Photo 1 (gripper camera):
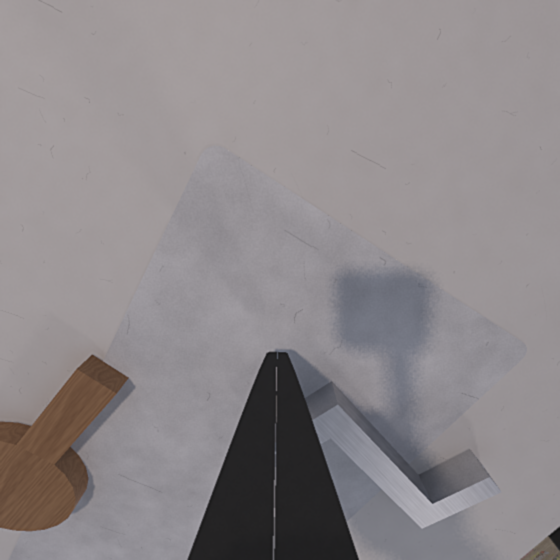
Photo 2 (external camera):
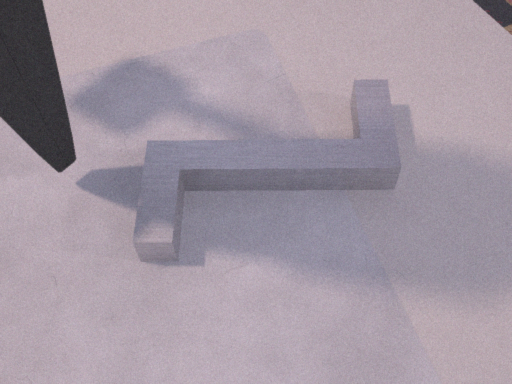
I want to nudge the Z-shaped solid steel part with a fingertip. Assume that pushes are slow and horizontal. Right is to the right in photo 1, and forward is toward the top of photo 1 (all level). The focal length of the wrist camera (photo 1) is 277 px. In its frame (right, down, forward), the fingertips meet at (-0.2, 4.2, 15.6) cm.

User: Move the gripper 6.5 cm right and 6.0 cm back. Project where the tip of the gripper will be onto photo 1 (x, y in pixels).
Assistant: (379, 434)

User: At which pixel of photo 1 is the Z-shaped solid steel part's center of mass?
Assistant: (379, 458)

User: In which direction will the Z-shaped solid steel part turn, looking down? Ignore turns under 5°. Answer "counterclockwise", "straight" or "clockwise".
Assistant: clockwise
